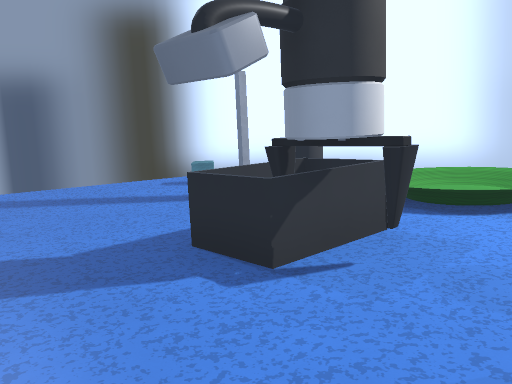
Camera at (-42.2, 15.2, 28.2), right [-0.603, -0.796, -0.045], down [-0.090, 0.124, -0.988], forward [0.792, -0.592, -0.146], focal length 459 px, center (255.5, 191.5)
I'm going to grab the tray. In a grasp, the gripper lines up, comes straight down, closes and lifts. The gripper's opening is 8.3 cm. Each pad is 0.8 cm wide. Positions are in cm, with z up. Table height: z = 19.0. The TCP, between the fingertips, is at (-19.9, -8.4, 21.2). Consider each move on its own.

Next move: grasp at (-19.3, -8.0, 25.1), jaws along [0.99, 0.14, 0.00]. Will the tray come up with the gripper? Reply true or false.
false

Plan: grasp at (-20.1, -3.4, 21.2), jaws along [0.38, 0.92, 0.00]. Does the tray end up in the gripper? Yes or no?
No

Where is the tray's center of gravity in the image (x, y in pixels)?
(291, 210)

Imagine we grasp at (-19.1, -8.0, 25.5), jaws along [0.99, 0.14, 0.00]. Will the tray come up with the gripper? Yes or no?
No

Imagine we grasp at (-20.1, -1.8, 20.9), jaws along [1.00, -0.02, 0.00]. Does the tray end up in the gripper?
No

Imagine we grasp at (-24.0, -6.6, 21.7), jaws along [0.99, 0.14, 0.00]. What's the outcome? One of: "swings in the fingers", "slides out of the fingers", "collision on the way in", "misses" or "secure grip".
collision on the way in

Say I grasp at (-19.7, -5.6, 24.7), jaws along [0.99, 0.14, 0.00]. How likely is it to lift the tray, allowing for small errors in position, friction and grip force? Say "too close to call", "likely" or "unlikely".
too close to call
